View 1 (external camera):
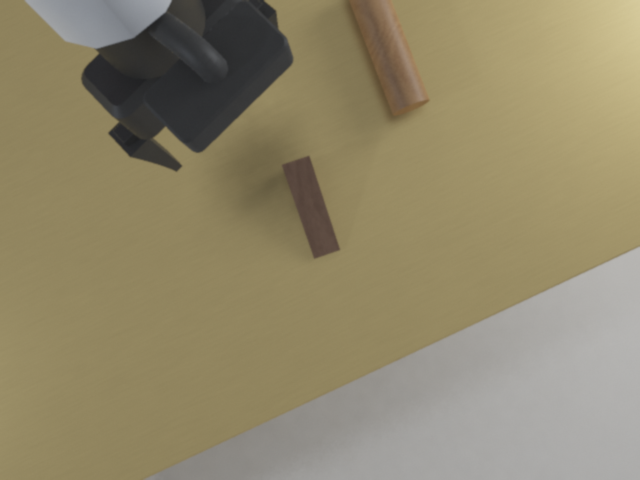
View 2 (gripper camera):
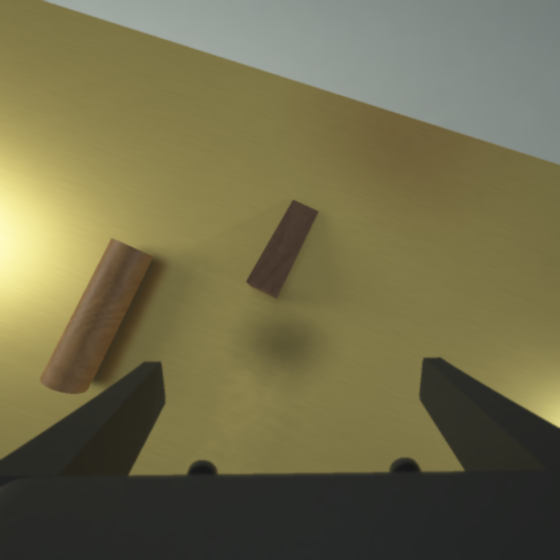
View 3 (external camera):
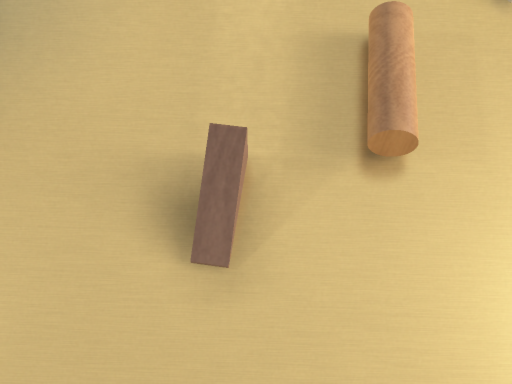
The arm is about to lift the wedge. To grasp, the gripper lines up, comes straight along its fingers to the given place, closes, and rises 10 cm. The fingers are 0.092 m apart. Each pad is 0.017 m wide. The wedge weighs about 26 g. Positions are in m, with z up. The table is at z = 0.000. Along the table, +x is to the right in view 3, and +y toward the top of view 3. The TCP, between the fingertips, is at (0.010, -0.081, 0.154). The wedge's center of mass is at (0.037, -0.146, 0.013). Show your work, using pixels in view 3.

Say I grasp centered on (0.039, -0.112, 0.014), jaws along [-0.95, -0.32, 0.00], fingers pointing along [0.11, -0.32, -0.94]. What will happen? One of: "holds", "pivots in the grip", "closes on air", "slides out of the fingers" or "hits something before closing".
Open fingertips: (162, 157) and (287, 122)
Their height above the table: 0.014 m
Way in: clear.
The fingers overlap it by 0.022 m from their tips.
They meet a corner or a slope.
That's too steep for friction to hold.
Answer: slides out of the fingers
